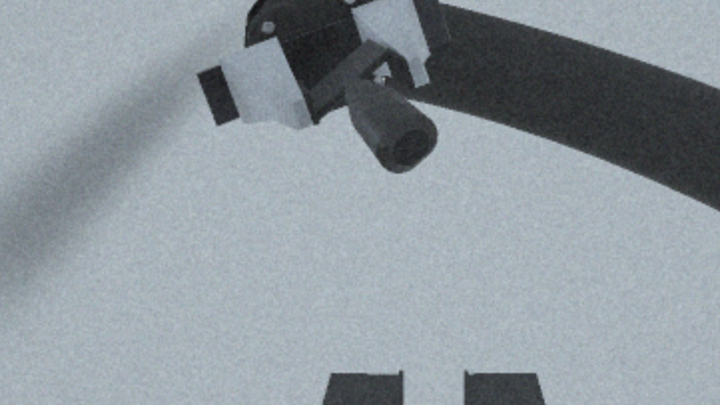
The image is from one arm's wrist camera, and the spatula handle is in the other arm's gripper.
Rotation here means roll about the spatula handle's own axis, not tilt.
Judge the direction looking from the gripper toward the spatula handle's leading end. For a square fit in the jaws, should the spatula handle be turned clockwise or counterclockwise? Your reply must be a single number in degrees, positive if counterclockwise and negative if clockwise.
22
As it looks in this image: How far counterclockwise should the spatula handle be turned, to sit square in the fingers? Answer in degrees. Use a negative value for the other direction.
-22
